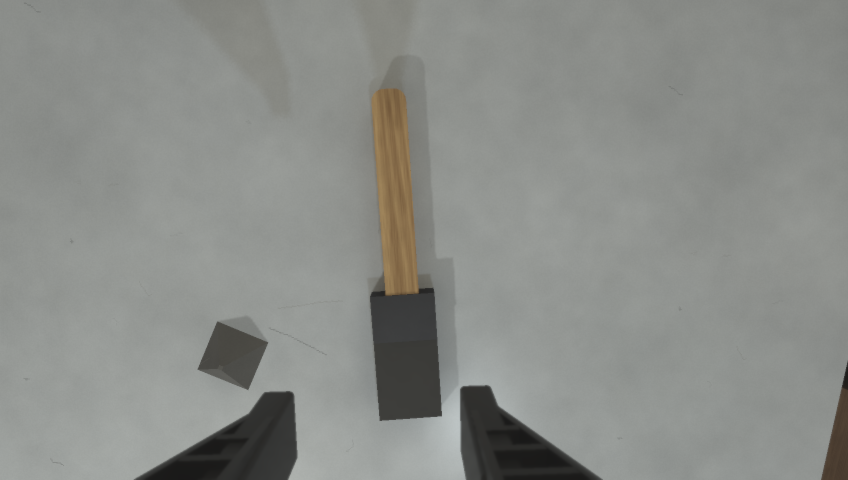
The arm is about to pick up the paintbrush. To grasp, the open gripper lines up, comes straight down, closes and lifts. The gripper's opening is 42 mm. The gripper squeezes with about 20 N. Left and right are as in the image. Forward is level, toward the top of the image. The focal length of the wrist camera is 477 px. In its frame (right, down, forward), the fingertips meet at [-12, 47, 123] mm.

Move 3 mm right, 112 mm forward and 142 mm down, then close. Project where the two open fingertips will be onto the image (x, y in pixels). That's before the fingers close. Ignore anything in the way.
[360, 87] and [440, 85]

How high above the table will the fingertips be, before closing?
7 mm

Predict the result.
It's held firmly, and lifts cleanly.

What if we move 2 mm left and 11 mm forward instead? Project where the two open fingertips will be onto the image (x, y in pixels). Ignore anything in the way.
[286, 385] and [451, 380]

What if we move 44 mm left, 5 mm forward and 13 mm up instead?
[82, 437] and [270, 431]
